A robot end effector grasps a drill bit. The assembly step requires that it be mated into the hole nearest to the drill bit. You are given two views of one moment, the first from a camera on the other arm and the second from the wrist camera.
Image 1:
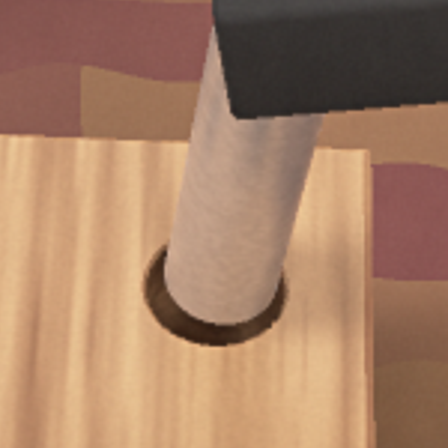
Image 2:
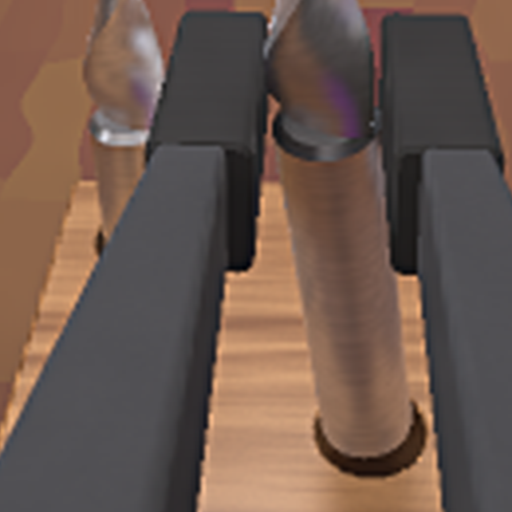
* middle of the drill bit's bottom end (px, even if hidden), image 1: (219, 280)
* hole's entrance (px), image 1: (215, 287)
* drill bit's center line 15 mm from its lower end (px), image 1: (238, 200)
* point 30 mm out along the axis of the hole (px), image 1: (225, 96)
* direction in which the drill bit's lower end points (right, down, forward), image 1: [-0.13, 0.51, 0.85]
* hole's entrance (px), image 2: (370, 429)
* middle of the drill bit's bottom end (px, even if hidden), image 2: (366, 422)
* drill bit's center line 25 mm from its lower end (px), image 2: (349, 292)
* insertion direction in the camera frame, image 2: [0.03, 0.88, 0.48]
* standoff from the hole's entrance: 2 mm
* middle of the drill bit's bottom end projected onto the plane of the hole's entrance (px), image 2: (366, 431)
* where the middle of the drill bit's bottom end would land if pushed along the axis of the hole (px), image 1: (219, 290)
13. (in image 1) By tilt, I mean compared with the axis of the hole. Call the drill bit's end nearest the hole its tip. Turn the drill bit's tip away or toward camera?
toward
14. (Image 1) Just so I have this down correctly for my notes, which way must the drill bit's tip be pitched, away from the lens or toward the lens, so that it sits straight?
Toward
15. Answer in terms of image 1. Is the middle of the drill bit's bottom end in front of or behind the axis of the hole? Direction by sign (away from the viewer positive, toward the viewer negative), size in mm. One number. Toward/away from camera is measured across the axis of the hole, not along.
0
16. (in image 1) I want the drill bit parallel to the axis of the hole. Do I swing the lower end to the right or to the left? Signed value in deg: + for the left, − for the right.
-5
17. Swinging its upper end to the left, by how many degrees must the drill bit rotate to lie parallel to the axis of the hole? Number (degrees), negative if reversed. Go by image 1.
5
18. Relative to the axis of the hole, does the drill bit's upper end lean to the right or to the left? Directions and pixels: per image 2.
left
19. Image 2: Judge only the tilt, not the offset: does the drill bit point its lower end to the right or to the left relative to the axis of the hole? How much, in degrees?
right, 5°
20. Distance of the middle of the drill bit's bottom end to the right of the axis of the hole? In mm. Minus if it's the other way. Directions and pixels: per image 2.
0
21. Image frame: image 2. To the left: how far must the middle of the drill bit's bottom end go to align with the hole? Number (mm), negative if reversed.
0
